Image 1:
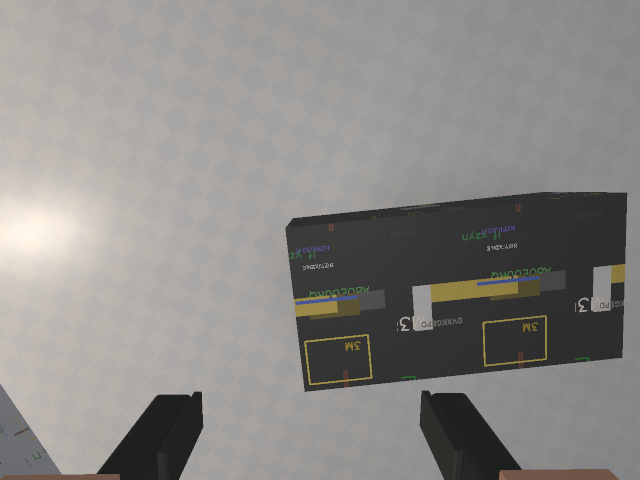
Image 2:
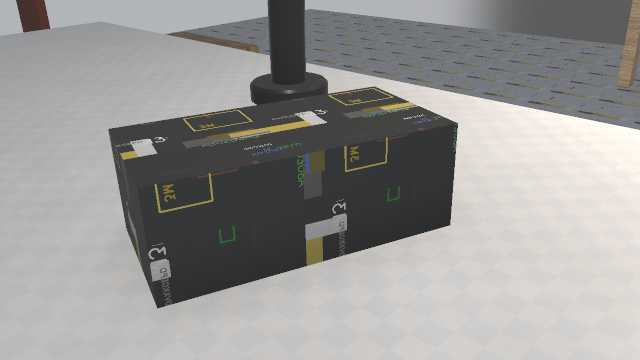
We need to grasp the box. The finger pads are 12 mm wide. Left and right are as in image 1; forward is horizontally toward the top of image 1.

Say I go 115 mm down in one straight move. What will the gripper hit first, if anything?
The box
